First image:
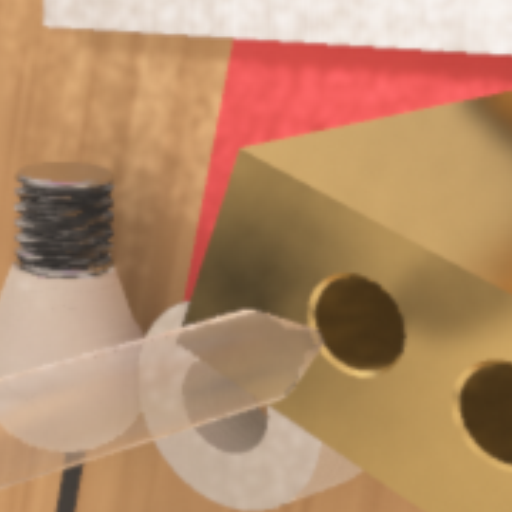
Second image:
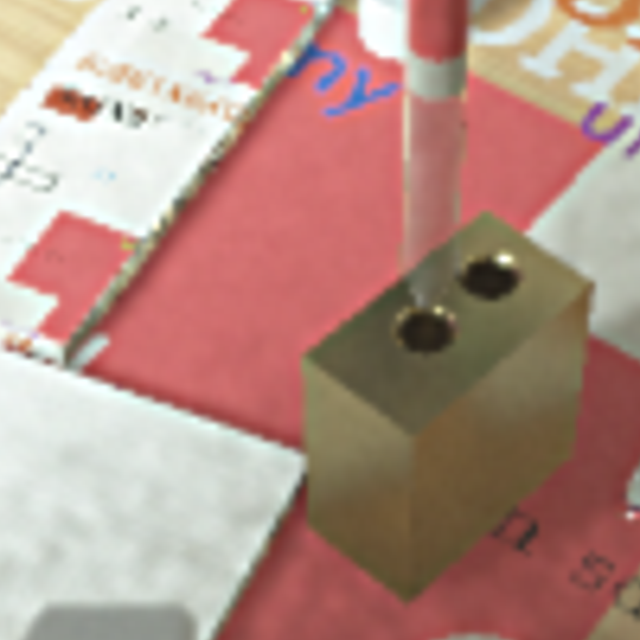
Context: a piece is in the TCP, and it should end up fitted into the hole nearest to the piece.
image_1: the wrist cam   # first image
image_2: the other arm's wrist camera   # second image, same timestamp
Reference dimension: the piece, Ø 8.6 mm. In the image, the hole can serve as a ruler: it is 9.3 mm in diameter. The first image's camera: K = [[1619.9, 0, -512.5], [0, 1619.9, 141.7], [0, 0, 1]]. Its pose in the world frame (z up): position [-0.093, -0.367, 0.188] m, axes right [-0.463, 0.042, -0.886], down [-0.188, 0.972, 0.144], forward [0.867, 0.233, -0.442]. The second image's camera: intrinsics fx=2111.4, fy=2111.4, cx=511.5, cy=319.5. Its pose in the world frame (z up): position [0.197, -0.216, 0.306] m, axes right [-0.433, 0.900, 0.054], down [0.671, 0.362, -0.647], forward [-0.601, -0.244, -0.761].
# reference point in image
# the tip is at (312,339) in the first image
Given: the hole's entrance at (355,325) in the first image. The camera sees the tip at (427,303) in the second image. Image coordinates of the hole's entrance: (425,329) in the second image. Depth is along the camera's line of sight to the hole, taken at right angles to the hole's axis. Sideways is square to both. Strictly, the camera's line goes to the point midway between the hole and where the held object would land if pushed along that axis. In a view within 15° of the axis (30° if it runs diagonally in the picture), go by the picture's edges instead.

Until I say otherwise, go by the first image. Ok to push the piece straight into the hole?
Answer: Yes. It's lined up and straight, so guide it straight in.
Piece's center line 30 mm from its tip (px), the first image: (82,408)
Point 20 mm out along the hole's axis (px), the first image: (212,367)
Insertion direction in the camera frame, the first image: [0.89, -0.14, 0.44]
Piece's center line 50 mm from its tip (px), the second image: (436,70)
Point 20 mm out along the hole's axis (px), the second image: (428,244)
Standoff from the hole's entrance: 0.63 cm
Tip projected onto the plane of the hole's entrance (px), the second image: (426,329)
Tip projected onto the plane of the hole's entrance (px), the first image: (356,326)
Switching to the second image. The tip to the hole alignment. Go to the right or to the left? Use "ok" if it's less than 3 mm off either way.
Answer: ok
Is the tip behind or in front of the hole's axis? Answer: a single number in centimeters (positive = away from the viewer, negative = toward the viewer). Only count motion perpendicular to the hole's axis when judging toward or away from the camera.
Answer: 0.00
